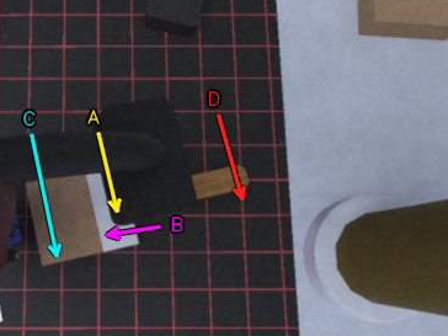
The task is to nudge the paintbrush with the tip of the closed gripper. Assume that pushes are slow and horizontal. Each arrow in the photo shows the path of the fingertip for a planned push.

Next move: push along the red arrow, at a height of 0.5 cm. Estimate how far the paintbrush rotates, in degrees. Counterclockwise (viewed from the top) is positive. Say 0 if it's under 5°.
-17
